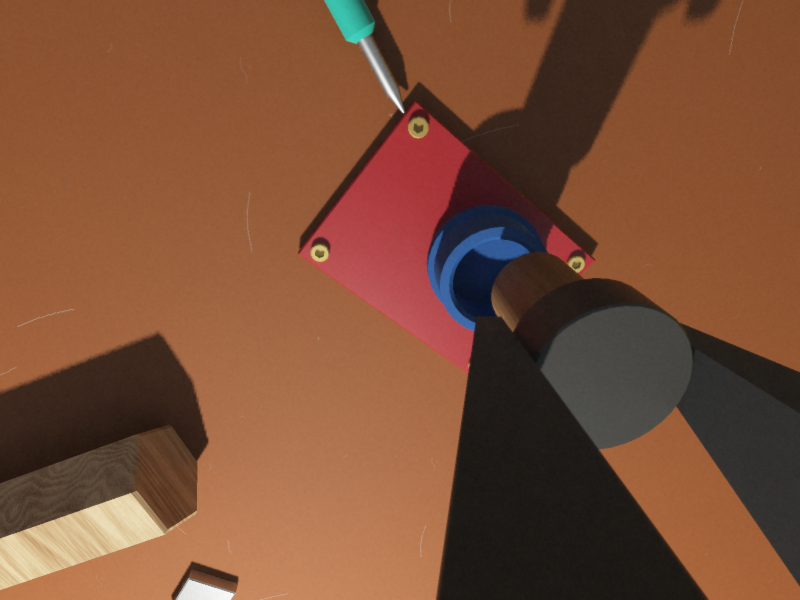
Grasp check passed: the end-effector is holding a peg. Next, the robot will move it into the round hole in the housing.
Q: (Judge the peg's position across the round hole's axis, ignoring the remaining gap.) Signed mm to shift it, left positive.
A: 8.6 mm
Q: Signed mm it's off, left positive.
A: -8.6 mm
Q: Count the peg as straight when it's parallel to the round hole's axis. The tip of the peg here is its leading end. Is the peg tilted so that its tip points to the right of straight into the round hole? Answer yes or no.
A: no
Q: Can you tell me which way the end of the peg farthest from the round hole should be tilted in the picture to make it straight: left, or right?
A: Left
